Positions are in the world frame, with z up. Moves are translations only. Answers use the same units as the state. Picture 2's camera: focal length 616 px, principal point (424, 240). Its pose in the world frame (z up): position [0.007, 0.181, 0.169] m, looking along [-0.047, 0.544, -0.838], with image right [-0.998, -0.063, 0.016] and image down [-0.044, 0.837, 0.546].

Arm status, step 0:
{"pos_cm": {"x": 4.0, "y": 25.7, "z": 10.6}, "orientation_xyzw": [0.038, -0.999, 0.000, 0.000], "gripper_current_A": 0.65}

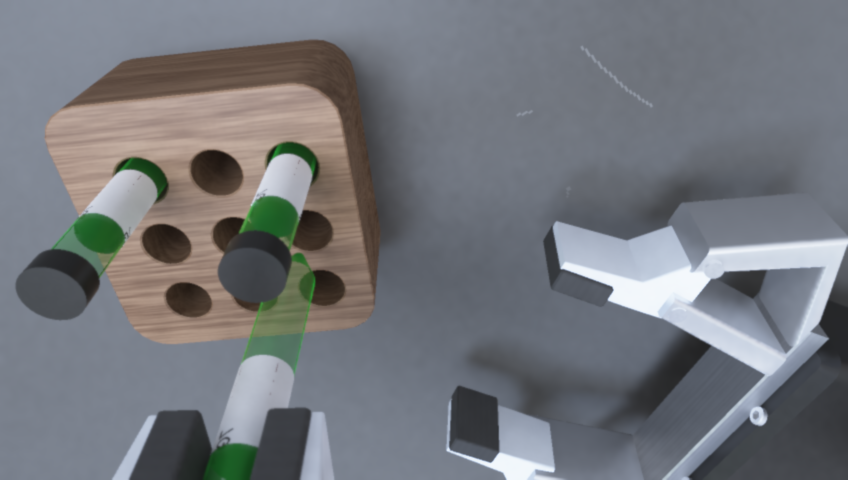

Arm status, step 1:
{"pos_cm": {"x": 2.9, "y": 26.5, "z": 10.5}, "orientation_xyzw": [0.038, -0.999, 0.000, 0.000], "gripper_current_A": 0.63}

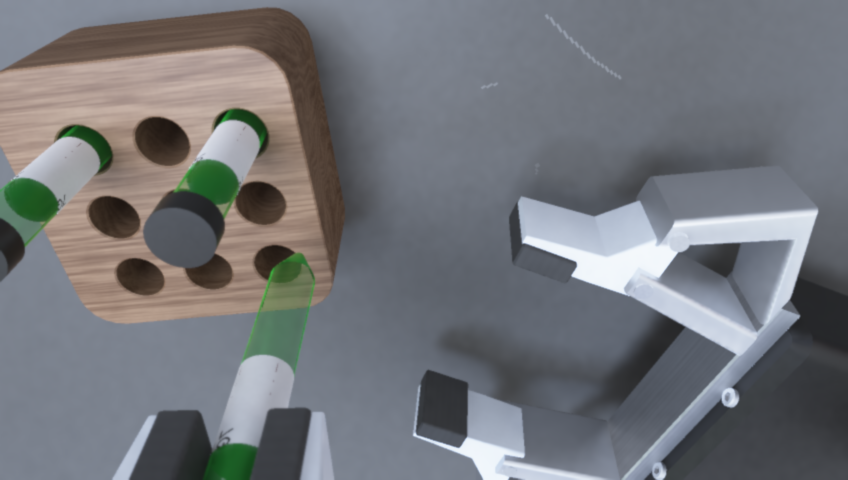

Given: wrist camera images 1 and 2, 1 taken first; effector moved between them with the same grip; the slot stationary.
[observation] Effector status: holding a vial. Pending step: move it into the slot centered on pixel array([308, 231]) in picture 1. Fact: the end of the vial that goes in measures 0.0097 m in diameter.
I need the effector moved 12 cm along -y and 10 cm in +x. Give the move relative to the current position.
{"x": 10.0, "y": -12.0, "z": 0.0}
